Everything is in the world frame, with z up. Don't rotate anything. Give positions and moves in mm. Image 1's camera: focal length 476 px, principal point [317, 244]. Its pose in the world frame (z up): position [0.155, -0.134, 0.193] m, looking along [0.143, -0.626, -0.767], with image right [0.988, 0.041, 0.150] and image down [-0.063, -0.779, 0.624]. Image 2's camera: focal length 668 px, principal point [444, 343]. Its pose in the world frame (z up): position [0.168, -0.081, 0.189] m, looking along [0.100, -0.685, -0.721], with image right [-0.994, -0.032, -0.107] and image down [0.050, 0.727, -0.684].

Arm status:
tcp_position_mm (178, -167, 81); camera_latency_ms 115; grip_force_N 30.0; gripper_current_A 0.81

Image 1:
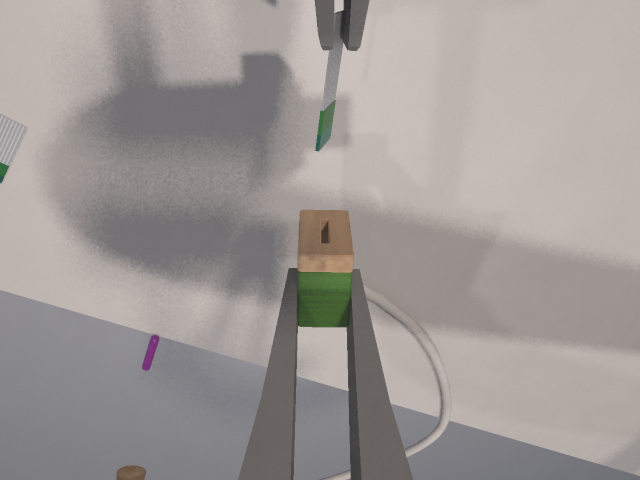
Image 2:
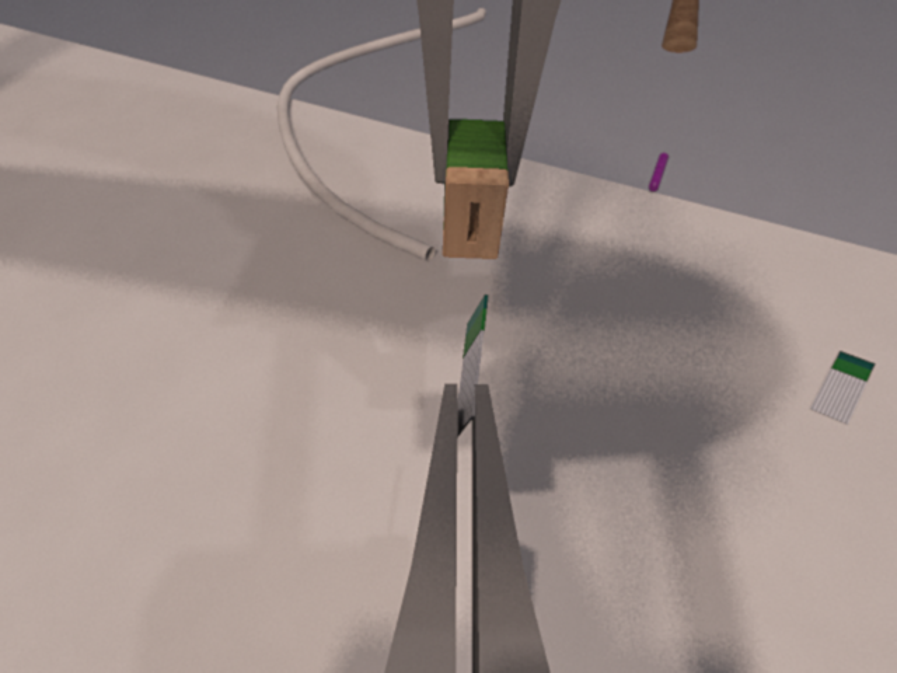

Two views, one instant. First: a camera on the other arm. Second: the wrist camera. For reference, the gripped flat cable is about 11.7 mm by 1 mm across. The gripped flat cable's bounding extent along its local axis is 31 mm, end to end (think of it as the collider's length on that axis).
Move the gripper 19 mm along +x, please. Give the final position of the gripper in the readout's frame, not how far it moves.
(197, -167, 81)
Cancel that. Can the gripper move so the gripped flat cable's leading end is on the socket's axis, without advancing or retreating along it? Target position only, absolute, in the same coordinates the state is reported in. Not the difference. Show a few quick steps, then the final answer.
Now at (178, -167, 81)
Move by (0, 1, 5)
x: 178 + 0 = 178
y: -167 + 1 = -166
z: 81 + 5 = 86
Answer: (178, -166, 86)
